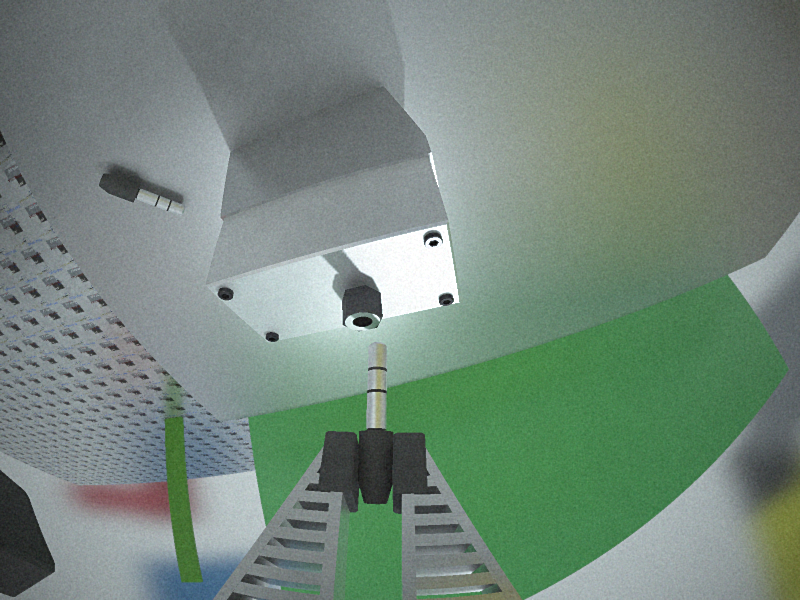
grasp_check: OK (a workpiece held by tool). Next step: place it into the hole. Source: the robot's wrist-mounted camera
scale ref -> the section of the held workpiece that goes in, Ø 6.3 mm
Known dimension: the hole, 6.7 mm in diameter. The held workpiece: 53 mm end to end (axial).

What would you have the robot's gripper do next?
Tilt the workpiece's tail end 6° right and 6° to the near side, pivoting on its leading end. Shift the workpiece 4.6 mm left and 7.3 mm to the near side. Then push it straight in.
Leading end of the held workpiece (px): [378, 344]
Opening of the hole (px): [362, 321]
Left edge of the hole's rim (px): [352, 322]
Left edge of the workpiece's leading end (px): [371, 344]
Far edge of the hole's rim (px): [363, 326]
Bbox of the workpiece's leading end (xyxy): [371, 341, 384, 346]
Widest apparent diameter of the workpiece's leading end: 13 px
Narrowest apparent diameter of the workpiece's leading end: 5 px
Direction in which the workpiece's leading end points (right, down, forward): [0.00, -0.88, 0.47]
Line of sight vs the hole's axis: 59°
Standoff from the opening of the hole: 5.0 mm
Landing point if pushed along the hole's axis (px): [376, 331]
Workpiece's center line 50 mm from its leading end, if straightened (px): [392, 493]
